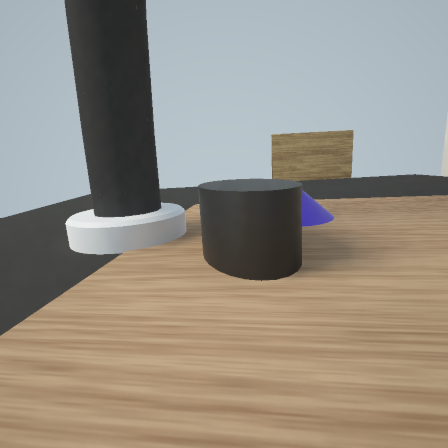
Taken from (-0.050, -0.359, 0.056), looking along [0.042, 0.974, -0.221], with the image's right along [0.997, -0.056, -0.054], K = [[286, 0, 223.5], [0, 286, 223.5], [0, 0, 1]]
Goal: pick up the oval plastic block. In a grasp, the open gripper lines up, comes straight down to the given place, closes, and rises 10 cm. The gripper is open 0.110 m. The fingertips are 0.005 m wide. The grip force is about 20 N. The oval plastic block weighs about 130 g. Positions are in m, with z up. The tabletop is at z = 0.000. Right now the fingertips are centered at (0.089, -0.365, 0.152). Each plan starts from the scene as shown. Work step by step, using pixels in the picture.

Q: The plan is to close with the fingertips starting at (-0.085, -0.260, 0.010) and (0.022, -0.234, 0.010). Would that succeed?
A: Open fingertips: (120, 292) and (364, 250)
Their height above the table: 0.010 m
Way in: clear.
Between the pads: nothing. They close 0.005 m to the side of it.
Answer: No.

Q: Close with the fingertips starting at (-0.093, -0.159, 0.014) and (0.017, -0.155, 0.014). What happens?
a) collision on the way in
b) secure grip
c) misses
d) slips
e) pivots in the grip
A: Open fingertips: (151, 223) and (302, 213)
Their height above the table: 0.014 m
Way in: clear.
The fingers overlap it by 0.028 m from their tips.
They meet a corner or a slope.
That's too steep for friction to hold.
Answer: d
